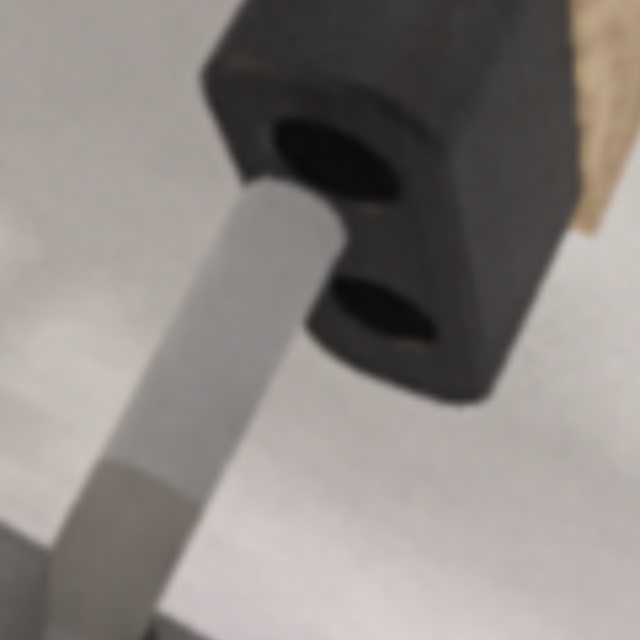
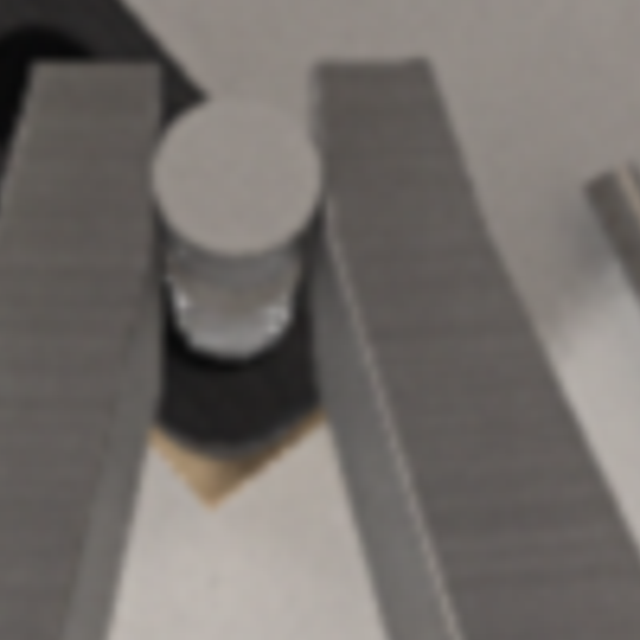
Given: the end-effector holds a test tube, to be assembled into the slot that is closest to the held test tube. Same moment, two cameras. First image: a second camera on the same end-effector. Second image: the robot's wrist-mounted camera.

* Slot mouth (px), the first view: [333, 165]
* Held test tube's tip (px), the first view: [295, 210]
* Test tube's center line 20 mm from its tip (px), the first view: [204, 382]
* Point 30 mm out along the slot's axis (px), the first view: [198, 418]
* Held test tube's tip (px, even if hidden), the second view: [232, 304]
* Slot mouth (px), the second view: [217, 305]
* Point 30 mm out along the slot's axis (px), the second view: [219, 259]
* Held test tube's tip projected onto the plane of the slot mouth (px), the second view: [231, 313]
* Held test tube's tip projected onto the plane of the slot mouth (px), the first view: [325, 154]
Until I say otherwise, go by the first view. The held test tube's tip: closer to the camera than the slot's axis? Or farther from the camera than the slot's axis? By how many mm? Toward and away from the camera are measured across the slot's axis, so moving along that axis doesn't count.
1.3 mm closer
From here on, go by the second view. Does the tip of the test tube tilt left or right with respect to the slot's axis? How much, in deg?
0.4° right
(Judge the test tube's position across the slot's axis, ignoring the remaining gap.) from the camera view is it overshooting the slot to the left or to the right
to the right
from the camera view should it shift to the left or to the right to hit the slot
to the left
